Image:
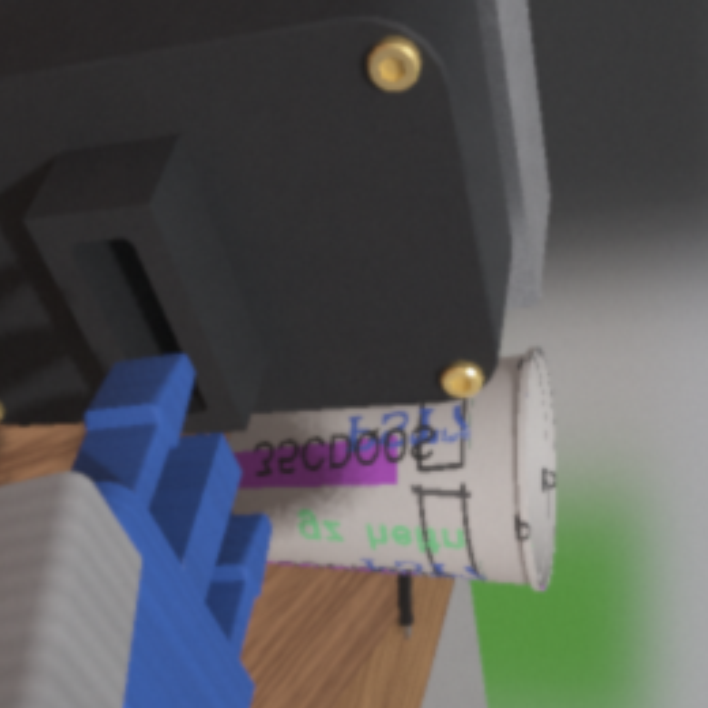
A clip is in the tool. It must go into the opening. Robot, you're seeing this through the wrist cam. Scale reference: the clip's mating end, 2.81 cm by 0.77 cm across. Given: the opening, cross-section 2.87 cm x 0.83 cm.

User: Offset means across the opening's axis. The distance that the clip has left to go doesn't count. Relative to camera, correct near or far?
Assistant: Far

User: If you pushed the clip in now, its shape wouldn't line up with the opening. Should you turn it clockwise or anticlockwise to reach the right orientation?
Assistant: Turn it clockwise.

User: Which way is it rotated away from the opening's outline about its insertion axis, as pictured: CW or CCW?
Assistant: CCW

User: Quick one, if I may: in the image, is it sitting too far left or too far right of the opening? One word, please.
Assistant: right

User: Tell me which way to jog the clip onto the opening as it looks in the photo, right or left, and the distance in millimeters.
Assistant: Left, 10.2 millimeters
